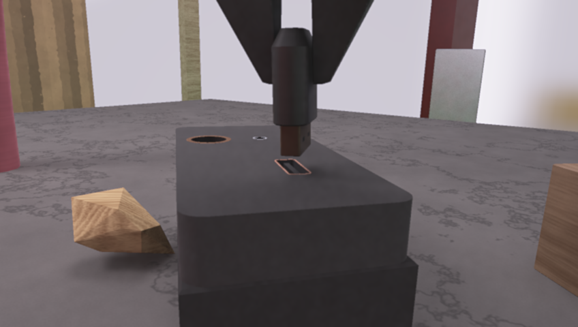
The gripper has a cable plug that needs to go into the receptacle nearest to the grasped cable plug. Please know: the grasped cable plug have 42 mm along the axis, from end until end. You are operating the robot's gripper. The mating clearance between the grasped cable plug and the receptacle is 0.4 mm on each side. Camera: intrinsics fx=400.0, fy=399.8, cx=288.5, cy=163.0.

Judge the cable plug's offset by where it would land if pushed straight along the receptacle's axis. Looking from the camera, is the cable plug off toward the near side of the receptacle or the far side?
Near side
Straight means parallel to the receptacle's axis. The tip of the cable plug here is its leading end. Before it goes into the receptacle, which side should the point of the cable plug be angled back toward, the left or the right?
It should be angled back toward the left.
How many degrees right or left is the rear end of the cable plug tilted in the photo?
2° left.
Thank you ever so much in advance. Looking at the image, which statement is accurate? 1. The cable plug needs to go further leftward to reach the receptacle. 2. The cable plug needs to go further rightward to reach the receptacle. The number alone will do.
1
